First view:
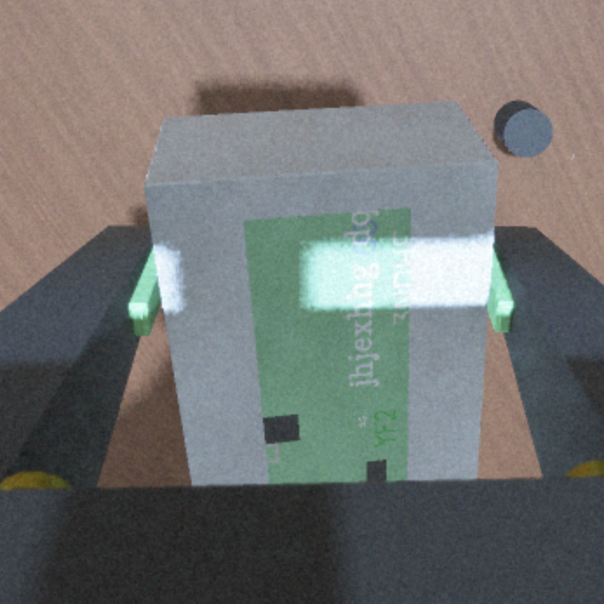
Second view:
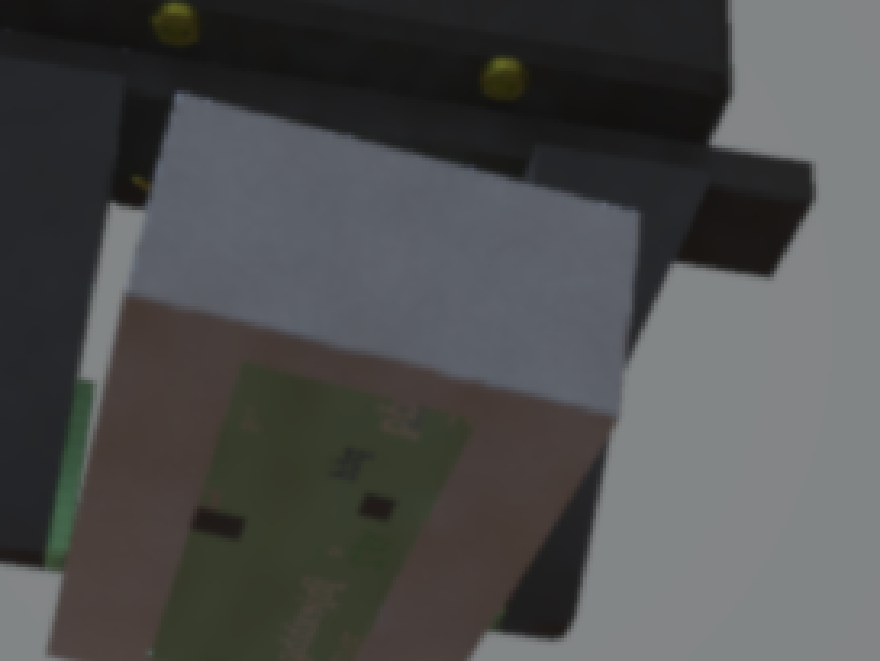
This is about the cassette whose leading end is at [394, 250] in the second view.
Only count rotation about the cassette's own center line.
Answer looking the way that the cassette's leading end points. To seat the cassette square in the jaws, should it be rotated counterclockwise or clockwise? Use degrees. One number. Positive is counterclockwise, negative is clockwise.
-5
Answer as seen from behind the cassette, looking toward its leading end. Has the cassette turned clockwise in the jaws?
no
